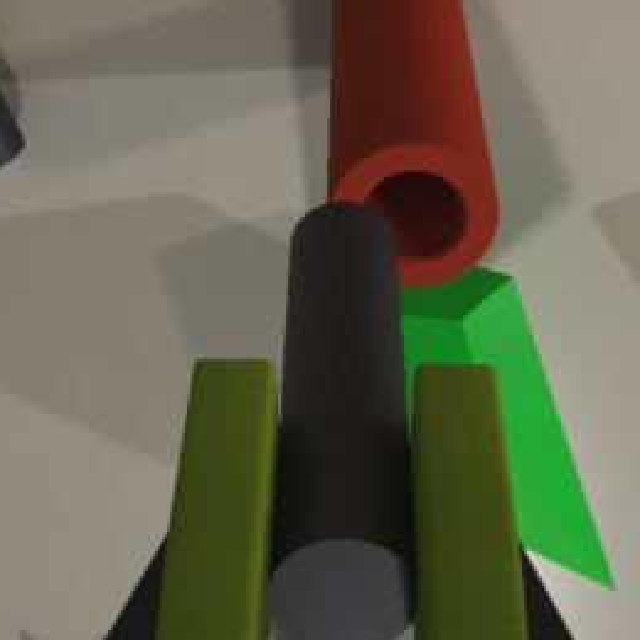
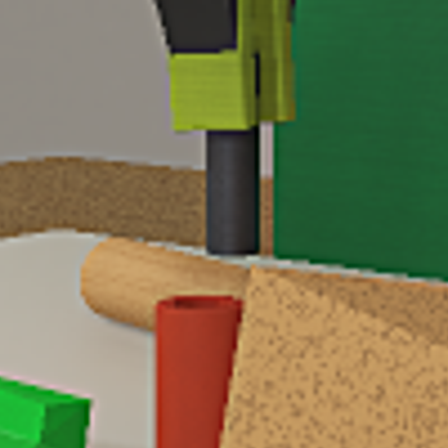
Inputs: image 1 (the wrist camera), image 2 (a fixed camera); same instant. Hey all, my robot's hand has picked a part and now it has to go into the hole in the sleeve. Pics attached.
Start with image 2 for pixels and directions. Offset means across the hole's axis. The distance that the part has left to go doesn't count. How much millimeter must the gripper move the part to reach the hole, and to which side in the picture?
6.6 mm to the left

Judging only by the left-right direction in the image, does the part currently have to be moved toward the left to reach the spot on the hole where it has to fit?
Yes

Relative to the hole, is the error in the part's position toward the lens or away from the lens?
Away from the lens

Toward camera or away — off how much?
6.0 mm away from the camera.

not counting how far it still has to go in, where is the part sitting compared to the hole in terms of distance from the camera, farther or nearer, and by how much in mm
farther, 6.0 mm
